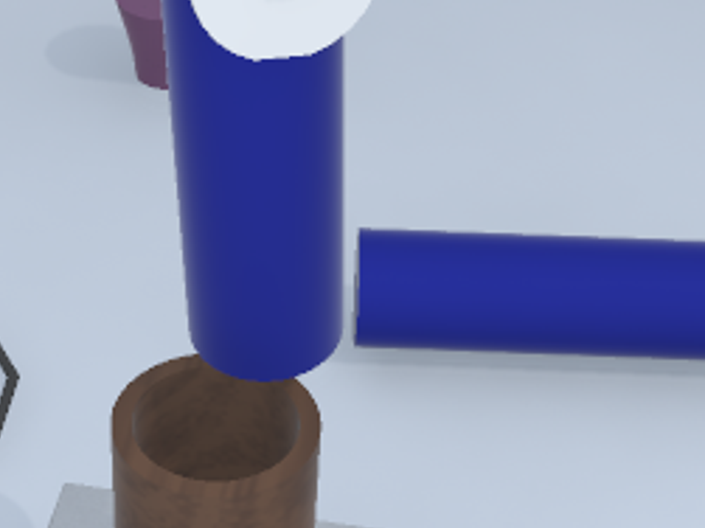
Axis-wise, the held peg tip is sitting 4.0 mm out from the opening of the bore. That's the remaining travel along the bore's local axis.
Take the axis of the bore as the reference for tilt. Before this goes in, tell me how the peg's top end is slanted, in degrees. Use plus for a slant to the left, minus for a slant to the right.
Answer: +3°

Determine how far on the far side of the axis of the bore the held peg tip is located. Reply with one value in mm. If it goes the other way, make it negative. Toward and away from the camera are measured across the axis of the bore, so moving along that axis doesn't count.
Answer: 15.9

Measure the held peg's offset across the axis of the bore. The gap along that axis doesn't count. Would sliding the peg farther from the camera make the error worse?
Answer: Yes

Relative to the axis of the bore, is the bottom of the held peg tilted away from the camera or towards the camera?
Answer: away

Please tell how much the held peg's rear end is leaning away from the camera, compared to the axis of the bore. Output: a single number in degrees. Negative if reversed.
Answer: -7
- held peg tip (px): (266, 323)
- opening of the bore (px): (215, 421)
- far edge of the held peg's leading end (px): (266, 268)
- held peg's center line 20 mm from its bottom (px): (261, 218)
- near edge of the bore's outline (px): (213, 481)
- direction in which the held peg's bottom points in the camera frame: [0.04, 0.68, 0.74]
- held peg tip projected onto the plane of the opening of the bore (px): (265, 345)
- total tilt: 7°
